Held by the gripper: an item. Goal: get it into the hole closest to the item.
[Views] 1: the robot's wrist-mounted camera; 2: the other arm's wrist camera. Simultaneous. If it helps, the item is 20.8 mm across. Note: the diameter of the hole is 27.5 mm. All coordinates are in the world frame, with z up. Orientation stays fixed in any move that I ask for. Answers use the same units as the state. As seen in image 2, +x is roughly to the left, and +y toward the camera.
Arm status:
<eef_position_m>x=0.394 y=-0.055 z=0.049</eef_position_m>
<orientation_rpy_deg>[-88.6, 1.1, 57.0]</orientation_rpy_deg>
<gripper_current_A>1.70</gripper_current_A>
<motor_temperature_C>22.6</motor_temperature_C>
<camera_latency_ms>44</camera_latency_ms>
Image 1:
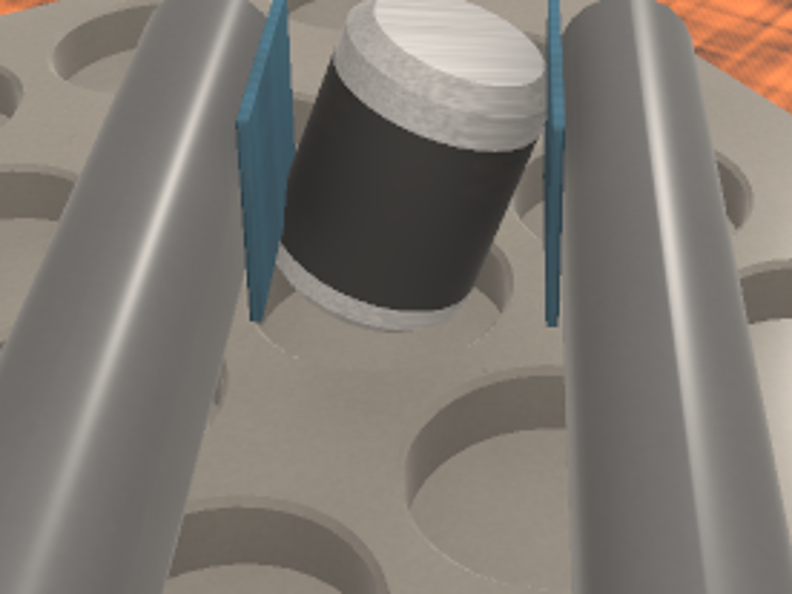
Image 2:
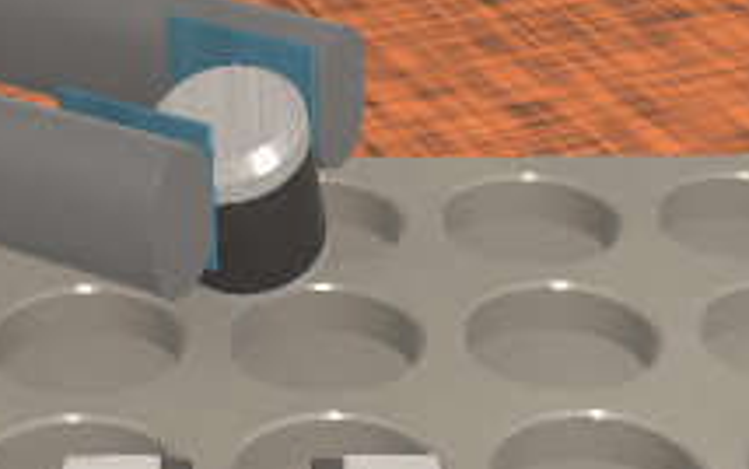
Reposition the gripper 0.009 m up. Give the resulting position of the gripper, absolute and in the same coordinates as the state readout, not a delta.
x=0.394 y=-0.055 z=0.058
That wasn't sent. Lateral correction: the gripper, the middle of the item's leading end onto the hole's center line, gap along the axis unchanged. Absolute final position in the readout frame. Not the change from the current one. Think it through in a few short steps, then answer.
Now at x=0.394 y=-0.055 z=0.049
Move by x=-0.009 y=0.007 z=0.000
x: 0.394 - 0.009 = 0.385
y: -0.055 + 0.007 = -0.048
z: 0.049 + 0.000 = 0.049
Final answer: x=0.385 y=-0.048 z=0.049
